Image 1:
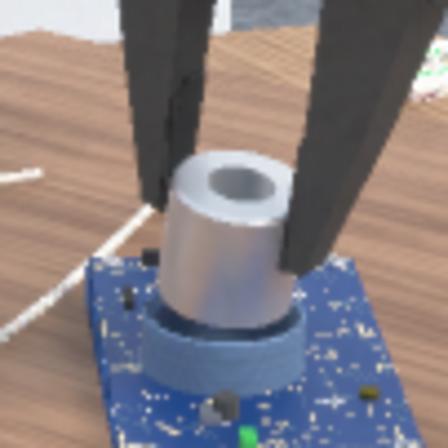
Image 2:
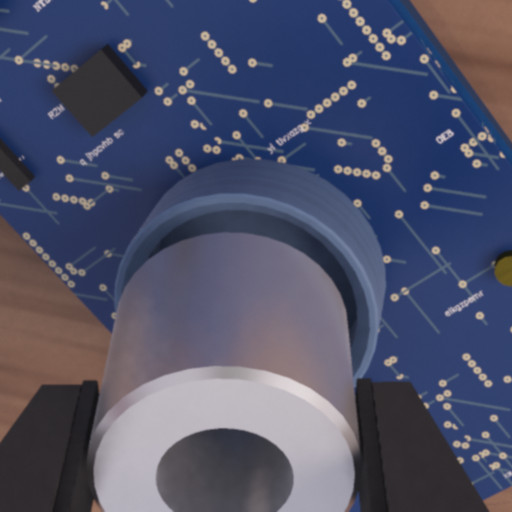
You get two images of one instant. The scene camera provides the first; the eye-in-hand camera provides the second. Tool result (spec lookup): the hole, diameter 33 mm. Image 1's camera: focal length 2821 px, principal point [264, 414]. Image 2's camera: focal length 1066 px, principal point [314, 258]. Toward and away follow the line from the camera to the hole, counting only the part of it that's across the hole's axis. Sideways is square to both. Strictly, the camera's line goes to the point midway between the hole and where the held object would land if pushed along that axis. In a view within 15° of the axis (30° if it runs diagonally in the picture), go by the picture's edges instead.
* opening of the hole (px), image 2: [243, 318]
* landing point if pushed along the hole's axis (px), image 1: [223, 310]

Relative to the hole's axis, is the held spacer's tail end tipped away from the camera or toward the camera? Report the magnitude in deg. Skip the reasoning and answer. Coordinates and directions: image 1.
toward, 10.3 deg

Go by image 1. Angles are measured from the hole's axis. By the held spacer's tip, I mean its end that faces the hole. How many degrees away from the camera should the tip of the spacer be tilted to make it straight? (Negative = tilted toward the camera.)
-10.3°
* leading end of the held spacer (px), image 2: [232, 331]
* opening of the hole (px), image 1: [223, 311]

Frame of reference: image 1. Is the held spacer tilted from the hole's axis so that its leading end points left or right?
left
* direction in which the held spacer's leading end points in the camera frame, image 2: [-0.04, -0.54, 0.84]
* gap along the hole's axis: 5.2 mm
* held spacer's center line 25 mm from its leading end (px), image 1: [238, 201]
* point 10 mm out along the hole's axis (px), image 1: [225, 273]
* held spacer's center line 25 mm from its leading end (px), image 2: [226, 453]
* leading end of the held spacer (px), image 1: [224, 290]
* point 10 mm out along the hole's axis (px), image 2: [229, 354]

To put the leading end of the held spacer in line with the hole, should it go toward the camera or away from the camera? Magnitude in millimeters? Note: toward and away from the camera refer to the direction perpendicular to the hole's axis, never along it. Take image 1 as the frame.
toward, 1.0 mm

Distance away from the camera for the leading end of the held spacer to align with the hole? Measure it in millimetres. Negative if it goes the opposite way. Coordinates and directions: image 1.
-1.0
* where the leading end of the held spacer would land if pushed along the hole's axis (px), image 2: [239, 313]

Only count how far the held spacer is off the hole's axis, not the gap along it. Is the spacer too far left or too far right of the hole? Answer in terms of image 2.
left

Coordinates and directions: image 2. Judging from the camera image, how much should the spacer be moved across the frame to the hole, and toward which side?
0.9 mm toward the right
